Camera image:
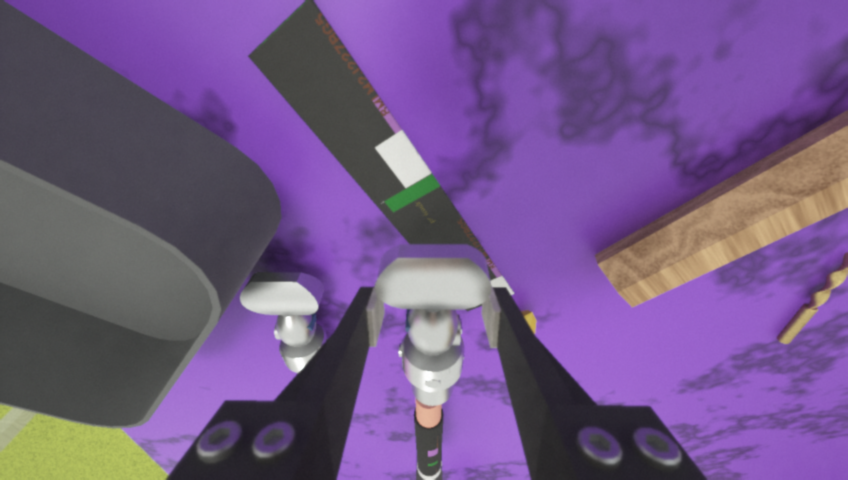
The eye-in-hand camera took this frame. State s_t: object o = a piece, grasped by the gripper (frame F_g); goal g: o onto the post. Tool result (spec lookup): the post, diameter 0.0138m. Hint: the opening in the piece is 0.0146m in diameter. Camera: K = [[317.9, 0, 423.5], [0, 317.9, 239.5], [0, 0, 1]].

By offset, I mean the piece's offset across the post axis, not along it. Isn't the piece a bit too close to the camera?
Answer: Yes

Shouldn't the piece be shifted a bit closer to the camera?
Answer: No

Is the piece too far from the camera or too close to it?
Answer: Too close to the camera, by 6.2 mm.

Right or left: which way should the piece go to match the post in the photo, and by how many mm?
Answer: Left, 1.9 mm

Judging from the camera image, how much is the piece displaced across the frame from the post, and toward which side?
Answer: 1.9 mm toward the right
